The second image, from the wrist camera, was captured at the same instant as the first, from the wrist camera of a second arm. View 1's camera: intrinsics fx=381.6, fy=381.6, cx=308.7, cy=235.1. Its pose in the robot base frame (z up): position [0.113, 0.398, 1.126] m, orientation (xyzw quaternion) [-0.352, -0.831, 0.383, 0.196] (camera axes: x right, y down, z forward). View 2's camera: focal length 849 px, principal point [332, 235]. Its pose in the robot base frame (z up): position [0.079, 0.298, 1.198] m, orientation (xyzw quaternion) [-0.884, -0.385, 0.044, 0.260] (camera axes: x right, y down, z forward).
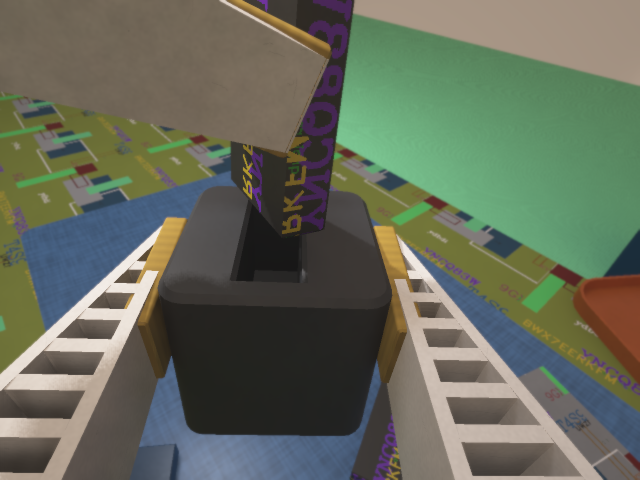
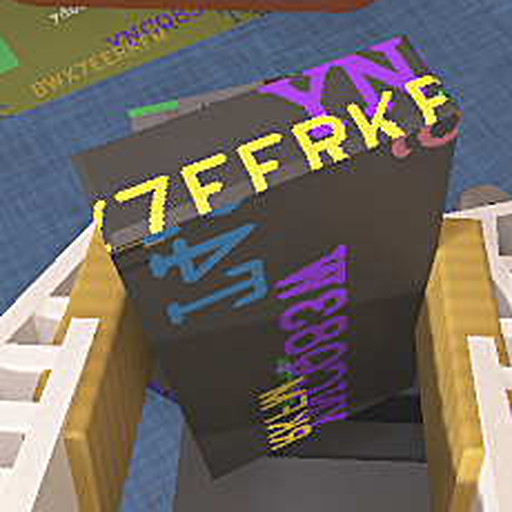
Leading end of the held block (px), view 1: [272, 204]
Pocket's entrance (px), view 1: [274, 231]
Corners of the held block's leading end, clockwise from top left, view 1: [235, 183], [264, 179], [318, 231], [283, 238]
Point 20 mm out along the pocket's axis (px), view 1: [274, 157]
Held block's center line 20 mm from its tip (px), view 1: [276, 130]
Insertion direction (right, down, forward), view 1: [-0.06, 0.83, 0.55]
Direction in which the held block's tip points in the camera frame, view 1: [-0.09, 0.85, 0.51]
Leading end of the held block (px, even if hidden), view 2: [301, 403]
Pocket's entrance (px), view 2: [342, 408]
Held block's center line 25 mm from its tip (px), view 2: [293, 334]
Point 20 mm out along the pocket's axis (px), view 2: [347, 362]
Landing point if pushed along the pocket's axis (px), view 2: [301, 411]
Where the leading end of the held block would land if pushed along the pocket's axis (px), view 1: [272, 217]
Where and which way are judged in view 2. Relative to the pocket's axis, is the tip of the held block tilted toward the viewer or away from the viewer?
Toward
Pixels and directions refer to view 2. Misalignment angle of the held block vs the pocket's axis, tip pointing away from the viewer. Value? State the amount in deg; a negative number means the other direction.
-2
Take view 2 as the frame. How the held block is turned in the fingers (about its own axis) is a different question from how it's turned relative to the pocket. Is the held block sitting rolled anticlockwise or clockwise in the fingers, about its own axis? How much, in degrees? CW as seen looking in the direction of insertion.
27° anticlockwise
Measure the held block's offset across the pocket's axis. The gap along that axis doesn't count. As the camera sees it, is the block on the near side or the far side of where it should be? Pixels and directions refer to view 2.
the near side
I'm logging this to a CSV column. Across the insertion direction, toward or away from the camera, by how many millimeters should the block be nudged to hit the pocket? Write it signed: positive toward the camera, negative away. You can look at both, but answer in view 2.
-0.8
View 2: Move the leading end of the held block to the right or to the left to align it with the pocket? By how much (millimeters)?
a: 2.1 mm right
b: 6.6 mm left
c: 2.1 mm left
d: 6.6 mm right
d
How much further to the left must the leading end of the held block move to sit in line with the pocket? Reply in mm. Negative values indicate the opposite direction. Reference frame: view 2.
-6.6
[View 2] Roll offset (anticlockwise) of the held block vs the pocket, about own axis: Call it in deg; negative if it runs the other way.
27
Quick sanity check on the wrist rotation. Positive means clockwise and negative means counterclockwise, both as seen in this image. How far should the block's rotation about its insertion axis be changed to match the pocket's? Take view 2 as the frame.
27°
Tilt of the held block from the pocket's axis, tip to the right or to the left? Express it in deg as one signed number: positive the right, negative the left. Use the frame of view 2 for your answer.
2
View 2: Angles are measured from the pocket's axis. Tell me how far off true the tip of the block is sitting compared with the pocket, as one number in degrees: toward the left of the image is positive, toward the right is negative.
-2°
